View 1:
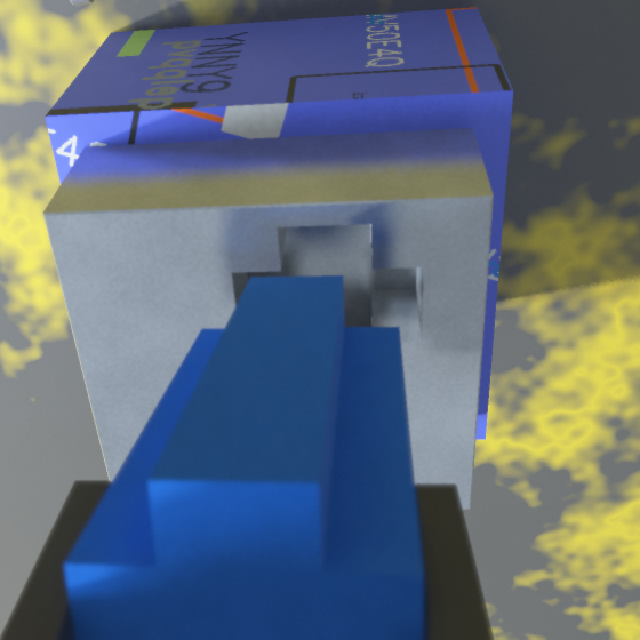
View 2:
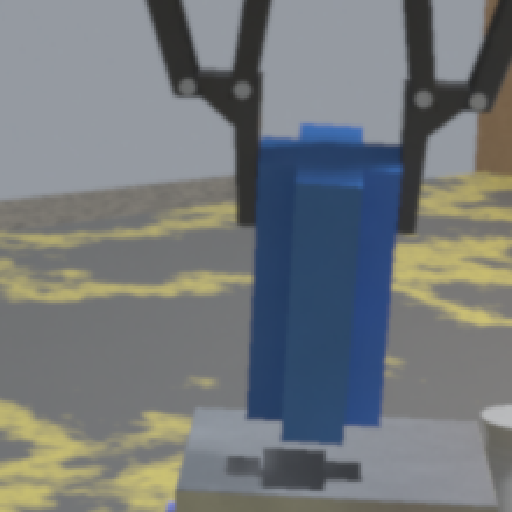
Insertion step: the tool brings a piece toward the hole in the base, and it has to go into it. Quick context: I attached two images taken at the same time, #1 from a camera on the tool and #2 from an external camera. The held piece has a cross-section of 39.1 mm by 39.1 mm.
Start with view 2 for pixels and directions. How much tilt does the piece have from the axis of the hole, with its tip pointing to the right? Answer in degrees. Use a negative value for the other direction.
-0.7

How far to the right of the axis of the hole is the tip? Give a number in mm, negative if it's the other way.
5.1

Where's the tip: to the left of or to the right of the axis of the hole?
Right

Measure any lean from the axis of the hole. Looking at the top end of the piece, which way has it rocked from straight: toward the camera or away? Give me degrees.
Toward the camera, 16.7°

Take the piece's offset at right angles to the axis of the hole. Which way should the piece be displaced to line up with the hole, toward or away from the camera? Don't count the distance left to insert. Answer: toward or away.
toward

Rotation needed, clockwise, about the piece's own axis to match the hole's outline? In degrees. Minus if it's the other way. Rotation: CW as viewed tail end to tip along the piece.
0.0

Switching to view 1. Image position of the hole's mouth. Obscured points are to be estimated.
[327, 307]

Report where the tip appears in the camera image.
[300, 370]

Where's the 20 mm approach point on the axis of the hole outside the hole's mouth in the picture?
[325, 364]

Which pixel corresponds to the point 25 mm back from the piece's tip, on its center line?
[289, 422]

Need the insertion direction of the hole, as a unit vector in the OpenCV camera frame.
[0.11, -0.56, 0.82]

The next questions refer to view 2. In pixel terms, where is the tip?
[313, 407]

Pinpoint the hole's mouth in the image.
[293, 468]

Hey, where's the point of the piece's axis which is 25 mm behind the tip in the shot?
[318, 333]

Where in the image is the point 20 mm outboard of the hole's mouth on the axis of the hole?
[296, 403]

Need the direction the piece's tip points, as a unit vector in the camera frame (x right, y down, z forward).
[-0.06, 0.89, 0.45]

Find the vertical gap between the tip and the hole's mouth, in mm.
18.3

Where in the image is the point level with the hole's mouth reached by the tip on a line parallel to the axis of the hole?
[310, 466]

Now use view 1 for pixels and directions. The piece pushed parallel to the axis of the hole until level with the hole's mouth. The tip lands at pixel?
[304, 318]

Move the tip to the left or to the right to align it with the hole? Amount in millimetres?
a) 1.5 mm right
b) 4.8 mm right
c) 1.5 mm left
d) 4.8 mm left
b

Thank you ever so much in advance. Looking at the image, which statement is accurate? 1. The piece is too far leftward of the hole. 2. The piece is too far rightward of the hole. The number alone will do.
1
